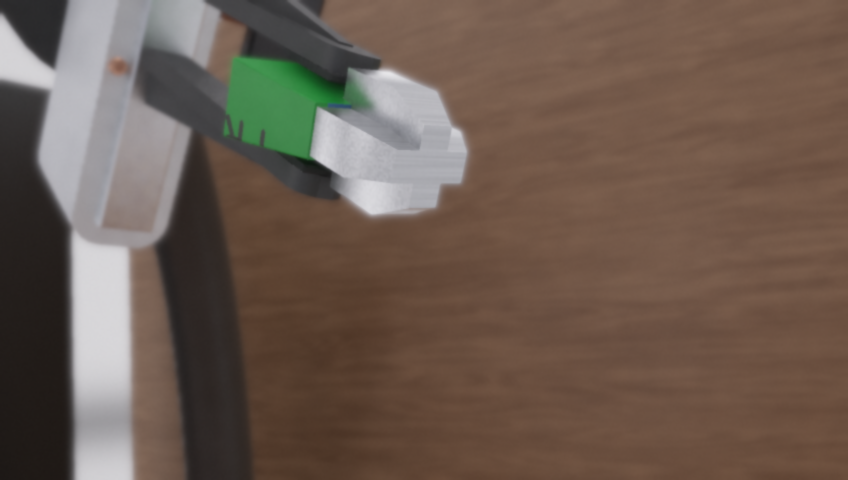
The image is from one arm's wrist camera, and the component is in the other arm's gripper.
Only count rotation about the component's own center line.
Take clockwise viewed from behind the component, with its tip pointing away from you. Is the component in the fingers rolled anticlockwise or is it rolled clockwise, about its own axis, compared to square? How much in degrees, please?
Clockwise, 7 degrees
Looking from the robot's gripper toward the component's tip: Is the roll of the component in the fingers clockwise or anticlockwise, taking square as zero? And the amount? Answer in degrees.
Clockwise, 7 degrees
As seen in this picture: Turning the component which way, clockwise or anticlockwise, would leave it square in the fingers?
Clockwise
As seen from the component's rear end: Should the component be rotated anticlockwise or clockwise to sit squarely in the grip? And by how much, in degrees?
Anticlockwise, 7 degrees
